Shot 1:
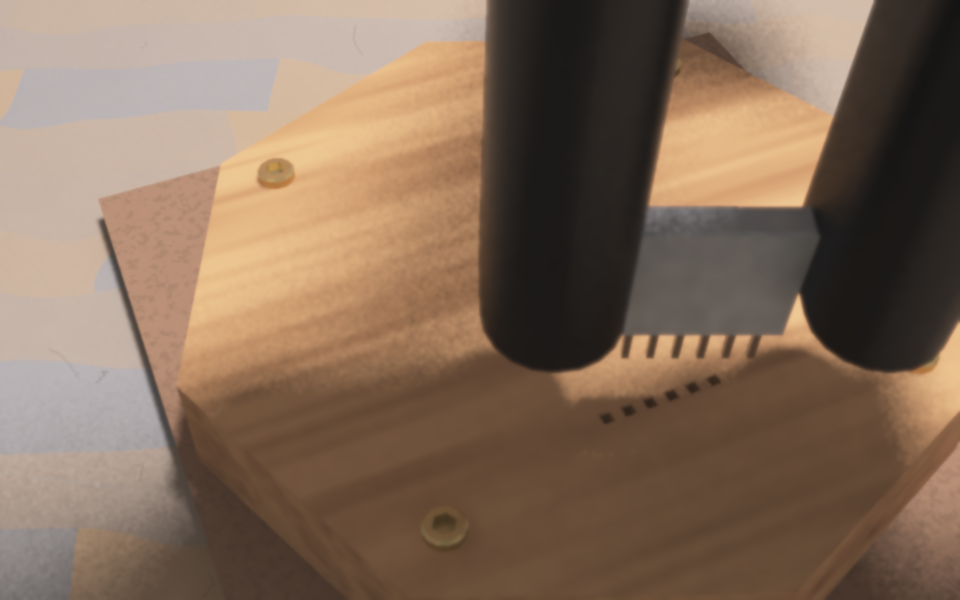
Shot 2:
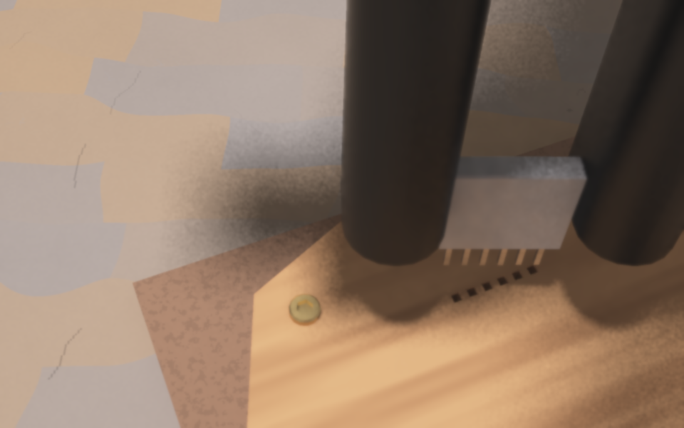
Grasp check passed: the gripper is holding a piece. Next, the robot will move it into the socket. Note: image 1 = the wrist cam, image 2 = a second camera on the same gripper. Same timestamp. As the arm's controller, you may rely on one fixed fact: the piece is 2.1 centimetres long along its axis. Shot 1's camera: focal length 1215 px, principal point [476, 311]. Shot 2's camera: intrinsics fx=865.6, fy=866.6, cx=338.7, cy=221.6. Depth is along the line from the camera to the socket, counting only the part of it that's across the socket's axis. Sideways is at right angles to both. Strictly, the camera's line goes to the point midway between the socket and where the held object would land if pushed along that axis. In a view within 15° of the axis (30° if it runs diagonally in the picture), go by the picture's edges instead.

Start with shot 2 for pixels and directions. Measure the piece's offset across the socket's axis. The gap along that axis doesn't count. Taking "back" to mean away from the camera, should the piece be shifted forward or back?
back

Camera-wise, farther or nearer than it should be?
Nearer

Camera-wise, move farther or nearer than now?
Farther

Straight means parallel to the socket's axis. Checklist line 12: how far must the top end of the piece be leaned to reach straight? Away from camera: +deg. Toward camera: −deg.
-4°

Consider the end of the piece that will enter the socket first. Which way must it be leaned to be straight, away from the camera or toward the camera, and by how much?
Away from the camera, 4°

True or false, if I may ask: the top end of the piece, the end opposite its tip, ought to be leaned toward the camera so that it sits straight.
True

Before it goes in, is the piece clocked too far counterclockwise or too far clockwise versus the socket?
clockwise

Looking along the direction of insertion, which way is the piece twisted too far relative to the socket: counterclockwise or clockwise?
clockwise

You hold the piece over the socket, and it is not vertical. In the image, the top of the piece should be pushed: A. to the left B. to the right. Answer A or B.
B

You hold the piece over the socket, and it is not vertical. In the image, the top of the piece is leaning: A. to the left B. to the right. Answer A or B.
A

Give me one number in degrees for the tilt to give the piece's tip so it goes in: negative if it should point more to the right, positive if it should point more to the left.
+4°

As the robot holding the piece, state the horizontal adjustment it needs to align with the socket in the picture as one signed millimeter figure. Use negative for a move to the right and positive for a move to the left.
-1.7 mm

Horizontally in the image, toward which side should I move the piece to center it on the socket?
The right.
